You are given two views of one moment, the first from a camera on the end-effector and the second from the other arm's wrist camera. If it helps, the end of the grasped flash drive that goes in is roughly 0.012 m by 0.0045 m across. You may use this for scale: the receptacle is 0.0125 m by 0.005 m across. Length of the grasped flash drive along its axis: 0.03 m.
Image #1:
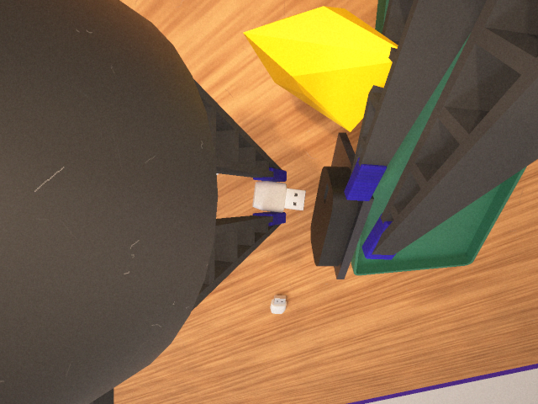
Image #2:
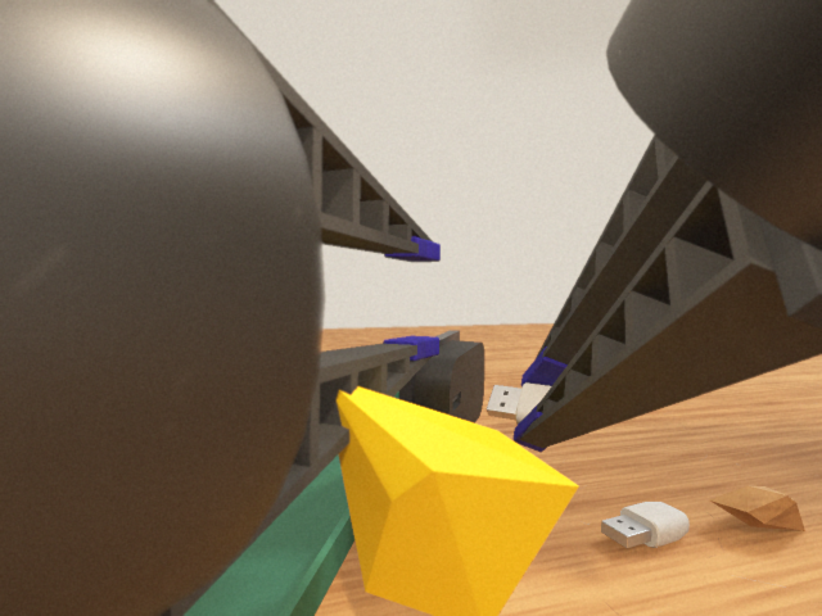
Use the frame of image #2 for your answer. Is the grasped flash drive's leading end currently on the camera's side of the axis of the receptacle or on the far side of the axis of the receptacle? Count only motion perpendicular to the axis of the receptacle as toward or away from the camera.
far side
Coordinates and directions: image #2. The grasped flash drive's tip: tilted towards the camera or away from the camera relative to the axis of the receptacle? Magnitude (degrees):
away, 8°
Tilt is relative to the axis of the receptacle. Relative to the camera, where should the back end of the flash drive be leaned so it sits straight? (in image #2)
Away from the camera
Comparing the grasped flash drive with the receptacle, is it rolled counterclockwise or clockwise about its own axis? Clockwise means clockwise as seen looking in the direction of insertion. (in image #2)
counterclockwise
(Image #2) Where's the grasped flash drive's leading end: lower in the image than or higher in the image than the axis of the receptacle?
higher
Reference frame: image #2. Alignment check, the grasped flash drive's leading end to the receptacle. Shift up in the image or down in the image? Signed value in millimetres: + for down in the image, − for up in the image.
+2
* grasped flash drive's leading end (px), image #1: (303, 200)
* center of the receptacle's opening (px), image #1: (325, 193)
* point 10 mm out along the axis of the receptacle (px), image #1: (309, 193)
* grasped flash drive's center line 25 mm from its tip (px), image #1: (262, 195)
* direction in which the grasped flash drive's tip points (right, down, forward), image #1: [0.98, 0.12, 0.14]
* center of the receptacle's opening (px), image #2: (456, 401)
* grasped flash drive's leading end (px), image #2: (491, 400)
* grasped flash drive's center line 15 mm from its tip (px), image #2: (529, 405)
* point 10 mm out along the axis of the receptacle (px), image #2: (482, 403)
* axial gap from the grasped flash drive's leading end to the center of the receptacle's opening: 12 mm
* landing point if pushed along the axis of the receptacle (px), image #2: (460, 396)
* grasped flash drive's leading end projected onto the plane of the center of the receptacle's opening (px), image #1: (324, 200)
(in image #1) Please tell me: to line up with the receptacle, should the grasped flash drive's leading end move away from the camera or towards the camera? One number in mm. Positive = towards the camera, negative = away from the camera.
+3
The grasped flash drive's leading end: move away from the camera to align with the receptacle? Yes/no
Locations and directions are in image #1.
no
